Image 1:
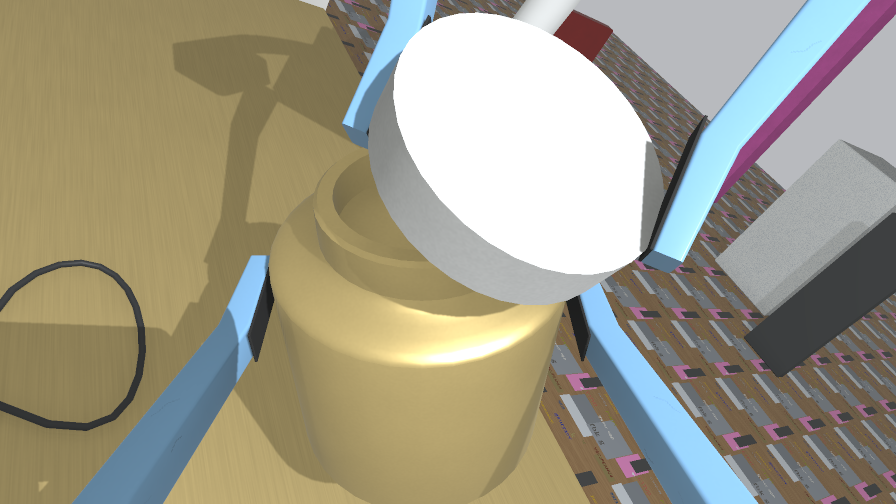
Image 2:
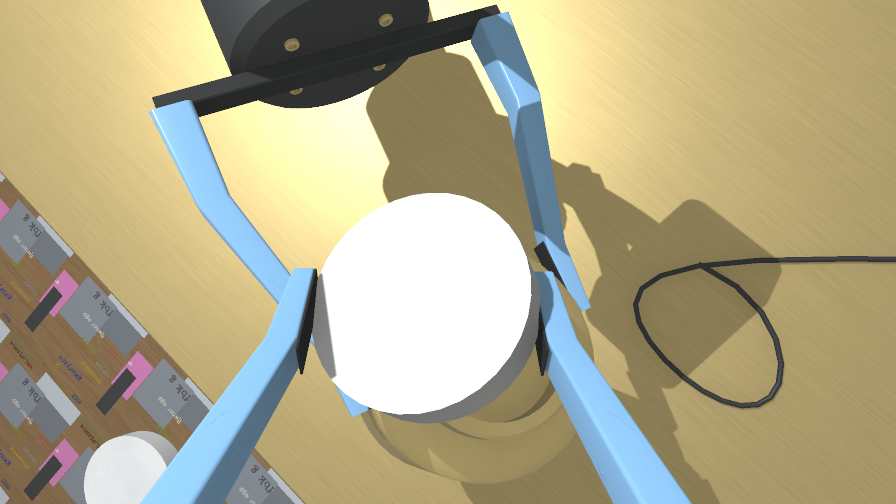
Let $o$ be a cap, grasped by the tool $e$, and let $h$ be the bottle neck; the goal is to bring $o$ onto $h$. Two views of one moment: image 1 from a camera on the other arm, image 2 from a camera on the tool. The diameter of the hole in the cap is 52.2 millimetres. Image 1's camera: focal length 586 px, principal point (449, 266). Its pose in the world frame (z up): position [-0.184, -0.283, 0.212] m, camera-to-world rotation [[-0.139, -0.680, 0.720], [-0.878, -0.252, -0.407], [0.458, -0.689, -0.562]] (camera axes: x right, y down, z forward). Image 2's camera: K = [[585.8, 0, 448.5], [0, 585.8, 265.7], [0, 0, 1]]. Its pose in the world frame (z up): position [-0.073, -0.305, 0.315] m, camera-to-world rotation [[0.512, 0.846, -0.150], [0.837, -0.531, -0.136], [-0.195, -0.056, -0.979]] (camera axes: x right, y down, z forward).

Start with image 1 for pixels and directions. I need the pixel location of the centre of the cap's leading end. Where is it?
(503, 174)

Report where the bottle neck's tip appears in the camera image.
(422, 191)

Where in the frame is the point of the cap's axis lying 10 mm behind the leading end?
(529, 145)

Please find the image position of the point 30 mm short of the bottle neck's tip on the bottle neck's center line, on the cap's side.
(423, 69)

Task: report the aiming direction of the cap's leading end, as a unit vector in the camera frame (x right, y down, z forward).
[-0.42, 0.42, 0.80]

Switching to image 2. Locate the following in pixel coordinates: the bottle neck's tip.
(496, 348)

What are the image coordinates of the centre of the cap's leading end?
(433, 313)

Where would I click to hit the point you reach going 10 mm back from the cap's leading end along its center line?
(420, 300)

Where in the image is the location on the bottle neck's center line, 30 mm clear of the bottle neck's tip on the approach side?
(528, 330)

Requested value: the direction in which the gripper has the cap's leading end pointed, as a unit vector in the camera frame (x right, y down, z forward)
[0.30, 0.38, 0.87]

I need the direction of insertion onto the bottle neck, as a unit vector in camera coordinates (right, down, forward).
[-0.18, 0.28, 0.94]

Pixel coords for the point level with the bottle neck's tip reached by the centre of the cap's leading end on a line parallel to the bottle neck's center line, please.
(425, 324)

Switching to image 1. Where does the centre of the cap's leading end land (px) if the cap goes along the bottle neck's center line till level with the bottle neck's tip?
(496, 231)

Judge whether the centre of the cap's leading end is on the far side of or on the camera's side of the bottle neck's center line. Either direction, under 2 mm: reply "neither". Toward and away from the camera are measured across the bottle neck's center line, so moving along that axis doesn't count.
Camera's side

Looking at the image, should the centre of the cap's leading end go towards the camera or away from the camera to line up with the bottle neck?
Away

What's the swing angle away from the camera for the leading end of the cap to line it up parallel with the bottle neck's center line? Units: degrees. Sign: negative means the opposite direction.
-18

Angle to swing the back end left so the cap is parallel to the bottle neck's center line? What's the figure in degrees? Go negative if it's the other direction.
24

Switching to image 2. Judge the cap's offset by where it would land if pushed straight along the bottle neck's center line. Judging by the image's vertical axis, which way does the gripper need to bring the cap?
Down

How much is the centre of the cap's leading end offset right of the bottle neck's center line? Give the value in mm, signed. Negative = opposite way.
-21.0
